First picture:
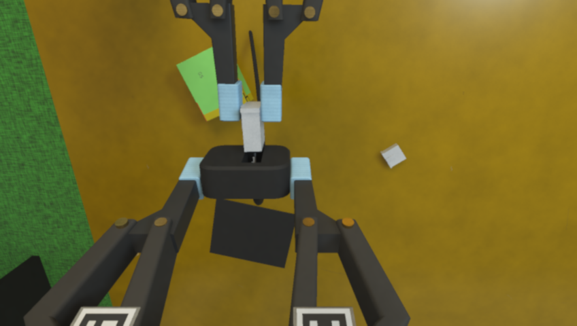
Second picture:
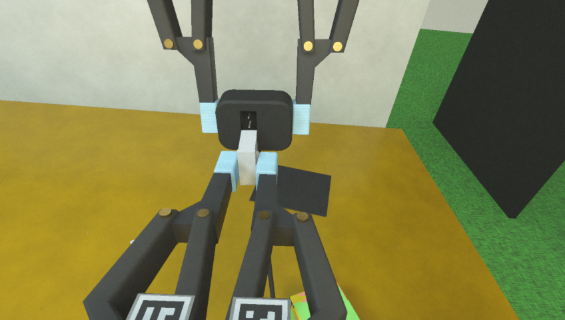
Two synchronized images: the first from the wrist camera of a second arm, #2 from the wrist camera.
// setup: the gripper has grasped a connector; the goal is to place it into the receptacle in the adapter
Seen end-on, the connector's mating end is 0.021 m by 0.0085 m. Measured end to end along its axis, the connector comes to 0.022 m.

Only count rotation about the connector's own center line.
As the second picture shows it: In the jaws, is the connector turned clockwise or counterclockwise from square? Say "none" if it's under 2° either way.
none
